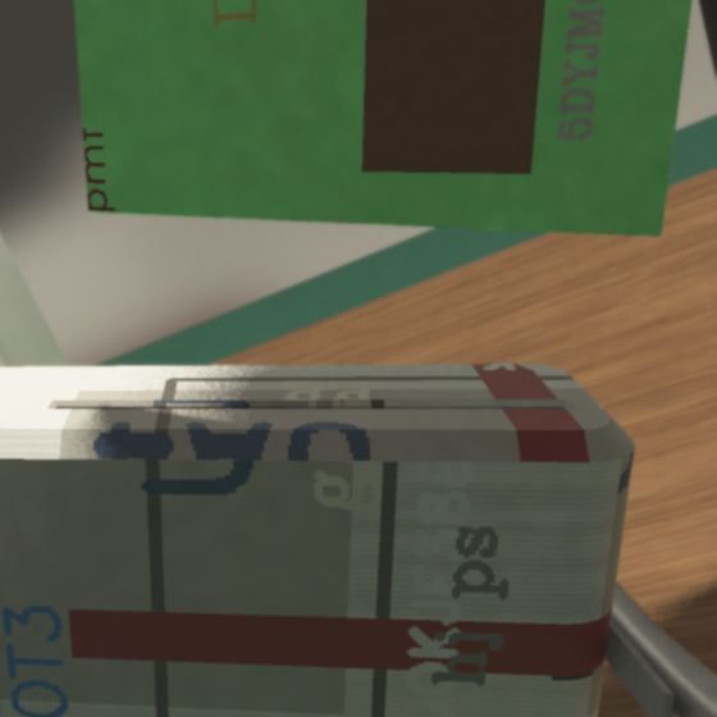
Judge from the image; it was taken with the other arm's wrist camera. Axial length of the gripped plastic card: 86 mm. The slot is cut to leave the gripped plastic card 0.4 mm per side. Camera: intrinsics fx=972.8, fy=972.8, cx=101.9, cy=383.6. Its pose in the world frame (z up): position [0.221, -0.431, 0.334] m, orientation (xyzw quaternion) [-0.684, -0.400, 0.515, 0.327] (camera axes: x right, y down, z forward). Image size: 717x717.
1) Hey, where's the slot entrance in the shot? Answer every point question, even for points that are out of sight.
[300, 404]

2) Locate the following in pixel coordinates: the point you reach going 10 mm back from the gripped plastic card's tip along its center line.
[333, 112]

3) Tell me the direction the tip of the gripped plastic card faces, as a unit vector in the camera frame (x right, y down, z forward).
[0.06, 0.94, 0.33]

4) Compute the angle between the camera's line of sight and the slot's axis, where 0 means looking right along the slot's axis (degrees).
69

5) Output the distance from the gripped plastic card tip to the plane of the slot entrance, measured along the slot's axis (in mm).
21

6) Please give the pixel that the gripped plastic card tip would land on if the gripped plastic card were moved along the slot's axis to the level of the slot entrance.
[326, 432]

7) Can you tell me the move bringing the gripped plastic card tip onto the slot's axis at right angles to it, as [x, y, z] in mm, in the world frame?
[-8.3, 0.6, 0.8]

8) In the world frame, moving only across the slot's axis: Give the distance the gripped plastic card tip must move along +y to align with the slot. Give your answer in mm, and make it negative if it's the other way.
1

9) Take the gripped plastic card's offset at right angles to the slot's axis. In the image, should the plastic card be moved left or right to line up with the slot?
Left

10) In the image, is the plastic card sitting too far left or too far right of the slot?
Right

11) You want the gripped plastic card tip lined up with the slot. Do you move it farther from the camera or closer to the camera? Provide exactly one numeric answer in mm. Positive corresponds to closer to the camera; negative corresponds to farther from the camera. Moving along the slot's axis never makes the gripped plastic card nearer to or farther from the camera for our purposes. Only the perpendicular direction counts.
-8

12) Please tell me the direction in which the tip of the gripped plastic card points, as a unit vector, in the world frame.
[-0.11, -0.37, -0.92]

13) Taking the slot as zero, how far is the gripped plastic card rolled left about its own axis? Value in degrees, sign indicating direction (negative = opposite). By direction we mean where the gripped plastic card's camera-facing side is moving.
24

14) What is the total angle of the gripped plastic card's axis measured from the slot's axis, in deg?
1

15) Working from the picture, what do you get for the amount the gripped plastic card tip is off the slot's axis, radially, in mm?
8
